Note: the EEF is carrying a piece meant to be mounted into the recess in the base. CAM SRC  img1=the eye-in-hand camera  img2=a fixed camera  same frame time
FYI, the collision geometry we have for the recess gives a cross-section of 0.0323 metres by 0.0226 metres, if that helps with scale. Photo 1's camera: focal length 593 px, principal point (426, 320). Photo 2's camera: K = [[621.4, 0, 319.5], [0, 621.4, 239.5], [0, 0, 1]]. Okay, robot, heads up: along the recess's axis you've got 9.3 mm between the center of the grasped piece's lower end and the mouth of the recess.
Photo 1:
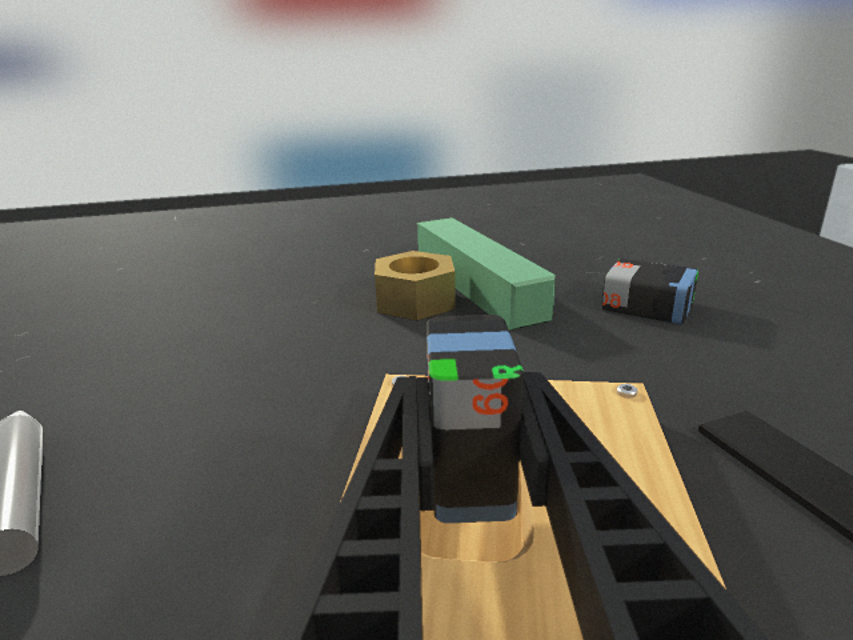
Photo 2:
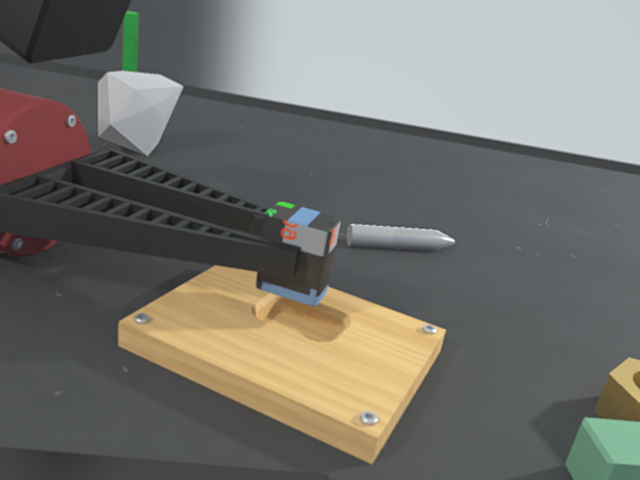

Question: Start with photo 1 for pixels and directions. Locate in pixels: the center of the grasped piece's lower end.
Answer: (470, 479)
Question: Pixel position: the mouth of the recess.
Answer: (470, 495)
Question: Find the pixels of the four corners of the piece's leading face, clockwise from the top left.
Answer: (432, 444), (498, 441), (516, 520), (436, 523)
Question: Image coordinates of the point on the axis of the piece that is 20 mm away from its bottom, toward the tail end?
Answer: (470, 394)
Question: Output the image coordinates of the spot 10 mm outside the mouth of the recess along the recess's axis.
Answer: (470, 458)
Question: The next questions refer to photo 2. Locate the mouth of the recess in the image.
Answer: (301, 314)
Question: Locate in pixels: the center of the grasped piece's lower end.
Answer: (291, 289)
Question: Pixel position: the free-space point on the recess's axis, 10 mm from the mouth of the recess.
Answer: (305, 292)
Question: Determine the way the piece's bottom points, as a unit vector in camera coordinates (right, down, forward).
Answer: [-0.16, 0.90, 0.40]
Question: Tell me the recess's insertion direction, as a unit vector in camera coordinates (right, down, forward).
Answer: [-0.15, 0.90, 0.40]
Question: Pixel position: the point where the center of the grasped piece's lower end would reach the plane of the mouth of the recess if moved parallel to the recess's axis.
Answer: (288, 310)
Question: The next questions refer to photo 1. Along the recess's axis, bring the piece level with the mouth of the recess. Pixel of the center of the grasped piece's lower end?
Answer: (470, 514)
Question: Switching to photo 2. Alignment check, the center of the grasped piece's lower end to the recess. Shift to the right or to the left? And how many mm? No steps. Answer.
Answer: 5 mm right
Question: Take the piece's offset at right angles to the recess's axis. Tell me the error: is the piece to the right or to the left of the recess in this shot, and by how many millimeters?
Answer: To the left, 5 millimeters
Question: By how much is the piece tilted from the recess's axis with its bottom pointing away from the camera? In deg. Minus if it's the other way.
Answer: 0
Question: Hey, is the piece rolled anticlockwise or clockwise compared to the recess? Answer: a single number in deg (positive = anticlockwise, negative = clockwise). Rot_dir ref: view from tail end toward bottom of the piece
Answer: 8
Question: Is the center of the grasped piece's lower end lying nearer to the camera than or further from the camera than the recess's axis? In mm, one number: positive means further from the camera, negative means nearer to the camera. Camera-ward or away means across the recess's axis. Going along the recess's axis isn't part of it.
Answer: 2
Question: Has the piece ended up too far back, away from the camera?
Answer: Yes
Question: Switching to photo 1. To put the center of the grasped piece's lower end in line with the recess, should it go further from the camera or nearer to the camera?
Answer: further
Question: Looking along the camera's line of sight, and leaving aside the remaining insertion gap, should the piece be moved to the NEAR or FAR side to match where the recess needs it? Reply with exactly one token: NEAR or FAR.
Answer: FAR
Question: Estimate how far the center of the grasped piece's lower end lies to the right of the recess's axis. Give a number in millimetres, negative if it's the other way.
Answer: 0
